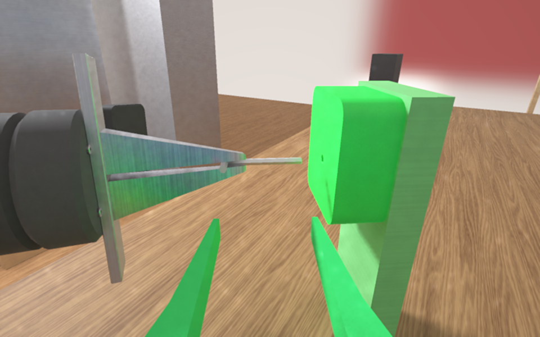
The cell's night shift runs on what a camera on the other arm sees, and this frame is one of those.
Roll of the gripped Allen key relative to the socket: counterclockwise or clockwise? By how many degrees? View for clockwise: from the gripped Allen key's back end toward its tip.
Unclear from this view: somewhere between 52° clockwise and 17° counterclockwise. I'd look again from closer, or from another side.
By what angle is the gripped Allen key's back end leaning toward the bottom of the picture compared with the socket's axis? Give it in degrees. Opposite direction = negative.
0
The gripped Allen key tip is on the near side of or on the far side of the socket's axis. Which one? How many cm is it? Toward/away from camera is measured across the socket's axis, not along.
Unclear from this view: somewhere between 0.40 cm to the near side and 0.70 cm to the far side. I'd look again from closer, or from another side.
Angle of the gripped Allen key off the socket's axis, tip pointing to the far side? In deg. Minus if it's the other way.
0
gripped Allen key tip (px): [301, 160]
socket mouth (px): [322, 158]
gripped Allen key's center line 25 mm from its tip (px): [263, 161]
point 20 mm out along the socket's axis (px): [292, 159]
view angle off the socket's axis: 75°
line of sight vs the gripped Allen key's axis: 79°
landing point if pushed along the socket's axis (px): [322, 160]
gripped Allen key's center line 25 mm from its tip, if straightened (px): [263, 161]
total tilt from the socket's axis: 0°
